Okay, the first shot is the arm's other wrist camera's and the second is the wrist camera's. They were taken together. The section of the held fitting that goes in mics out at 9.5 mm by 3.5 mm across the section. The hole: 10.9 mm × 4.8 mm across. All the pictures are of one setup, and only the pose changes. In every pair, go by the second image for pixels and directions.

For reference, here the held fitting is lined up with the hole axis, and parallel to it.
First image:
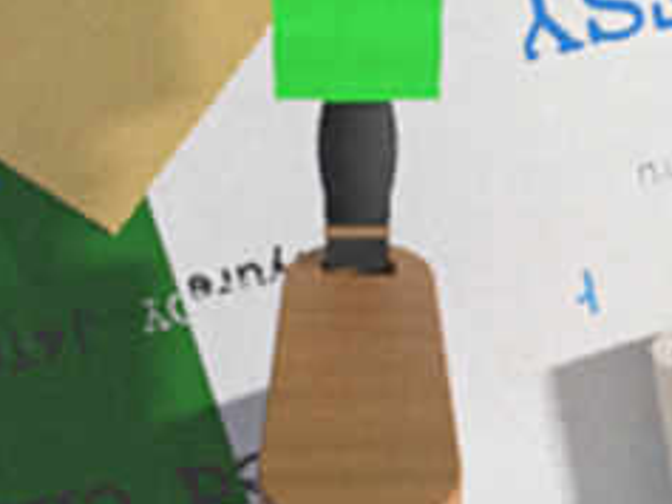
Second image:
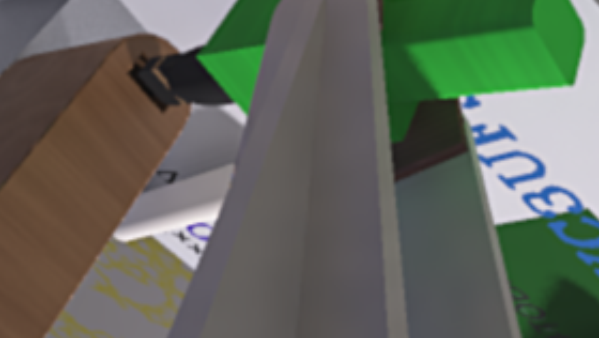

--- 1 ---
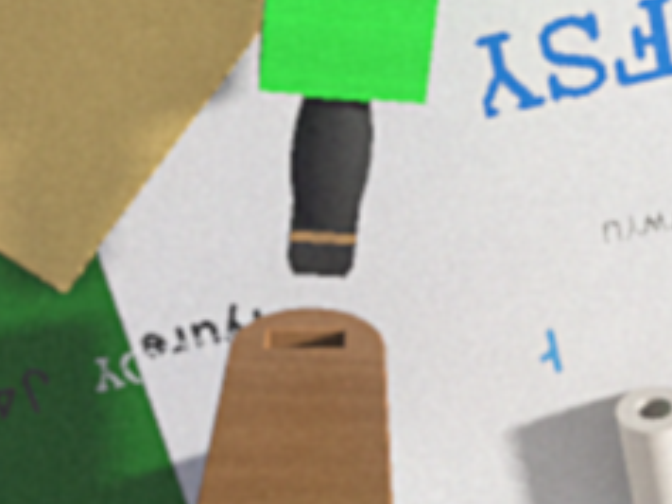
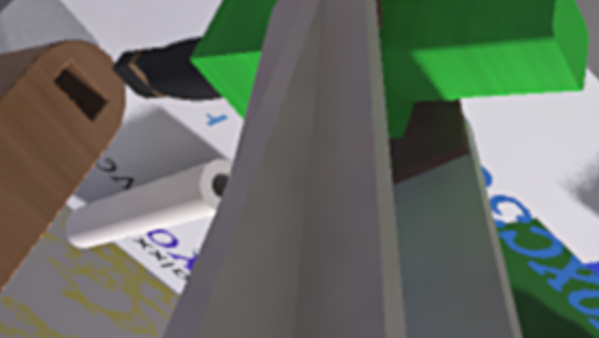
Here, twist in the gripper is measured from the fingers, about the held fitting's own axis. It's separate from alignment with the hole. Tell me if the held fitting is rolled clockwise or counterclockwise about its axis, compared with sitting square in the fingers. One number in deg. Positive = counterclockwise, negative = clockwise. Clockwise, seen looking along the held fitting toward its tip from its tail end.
5

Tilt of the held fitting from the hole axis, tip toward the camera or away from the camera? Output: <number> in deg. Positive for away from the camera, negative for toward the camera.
-7

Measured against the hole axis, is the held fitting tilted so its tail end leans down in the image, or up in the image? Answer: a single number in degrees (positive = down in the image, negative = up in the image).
2
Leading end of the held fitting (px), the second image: [127, 76]
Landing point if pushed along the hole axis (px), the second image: [101, 79]
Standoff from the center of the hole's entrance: 8.0 mm

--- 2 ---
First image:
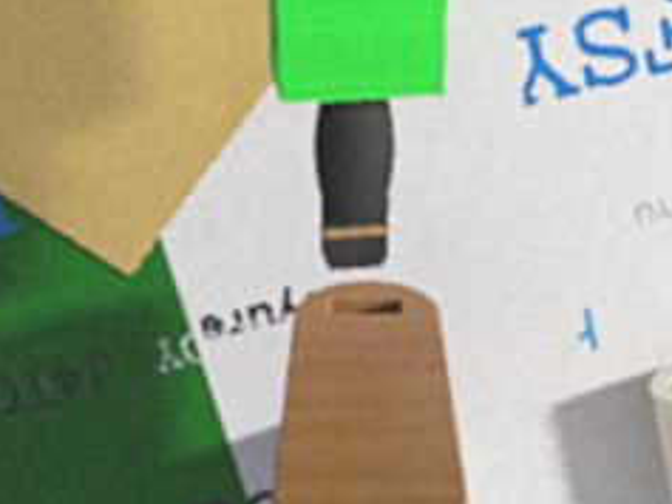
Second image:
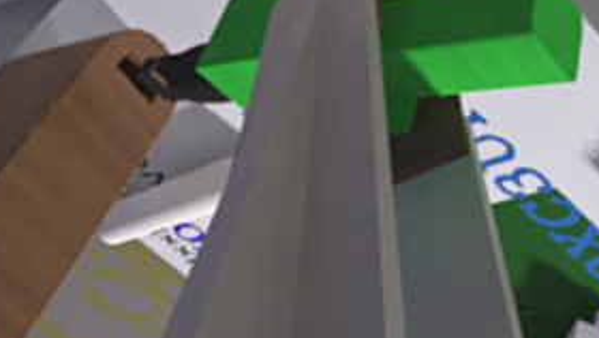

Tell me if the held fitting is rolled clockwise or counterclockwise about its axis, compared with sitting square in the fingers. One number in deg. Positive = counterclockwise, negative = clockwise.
9

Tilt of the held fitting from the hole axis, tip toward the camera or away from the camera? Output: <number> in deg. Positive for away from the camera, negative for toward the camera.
1

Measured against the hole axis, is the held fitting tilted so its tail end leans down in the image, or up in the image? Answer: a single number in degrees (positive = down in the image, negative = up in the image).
2
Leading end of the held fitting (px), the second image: [152, 81]
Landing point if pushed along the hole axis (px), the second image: [124, 87]
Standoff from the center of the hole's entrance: 8.8 mm

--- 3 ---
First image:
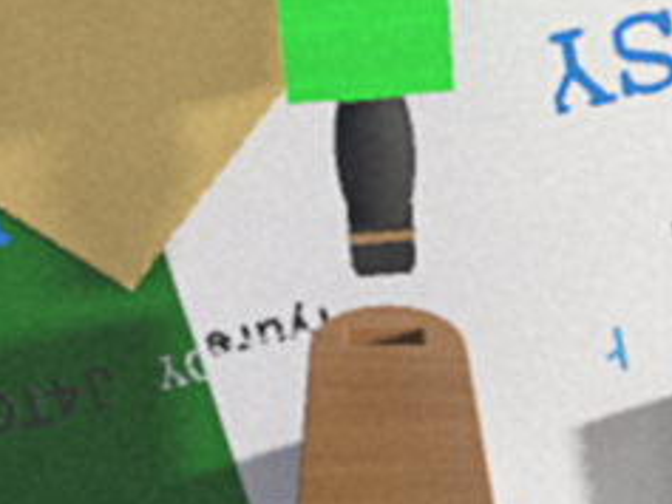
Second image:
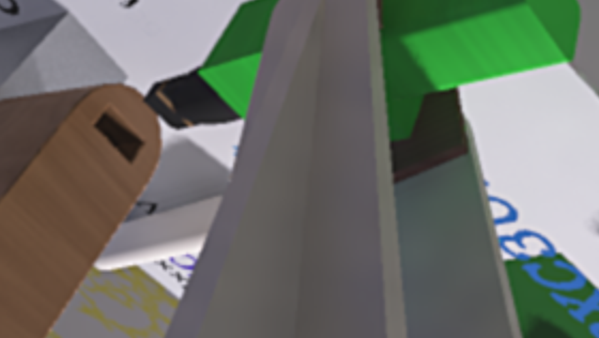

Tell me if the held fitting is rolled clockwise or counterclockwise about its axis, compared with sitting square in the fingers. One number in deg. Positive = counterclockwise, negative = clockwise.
1

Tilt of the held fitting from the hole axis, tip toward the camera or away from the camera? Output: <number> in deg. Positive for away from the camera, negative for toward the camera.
1

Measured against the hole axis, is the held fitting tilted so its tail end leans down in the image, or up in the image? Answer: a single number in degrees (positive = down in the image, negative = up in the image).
-5
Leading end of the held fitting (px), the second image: [159, 108]
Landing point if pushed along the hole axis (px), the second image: [136, 110]
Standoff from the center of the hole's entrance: 7.1 mm

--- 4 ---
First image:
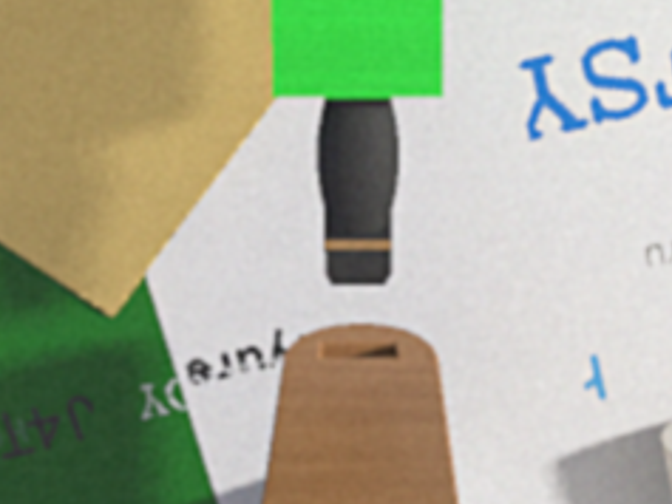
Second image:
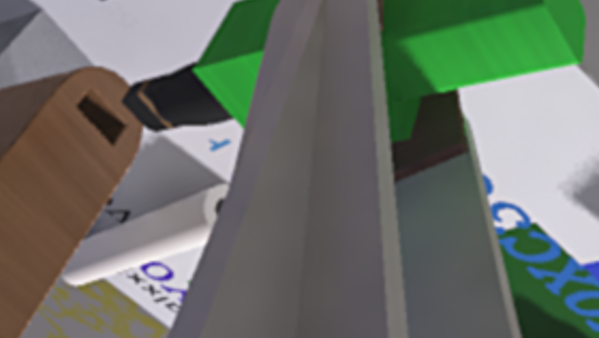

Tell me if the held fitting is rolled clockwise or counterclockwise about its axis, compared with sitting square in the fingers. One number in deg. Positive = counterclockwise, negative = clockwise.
0

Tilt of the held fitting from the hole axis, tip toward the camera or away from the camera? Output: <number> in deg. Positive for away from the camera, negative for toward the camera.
-2

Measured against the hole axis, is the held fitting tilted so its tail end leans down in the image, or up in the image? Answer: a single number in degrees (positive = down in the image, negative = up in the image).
-2
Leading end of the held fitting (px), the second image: [137, 109]
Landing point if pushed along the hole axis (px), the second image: [101, 116]
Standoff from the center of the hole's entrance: 10.5 mm
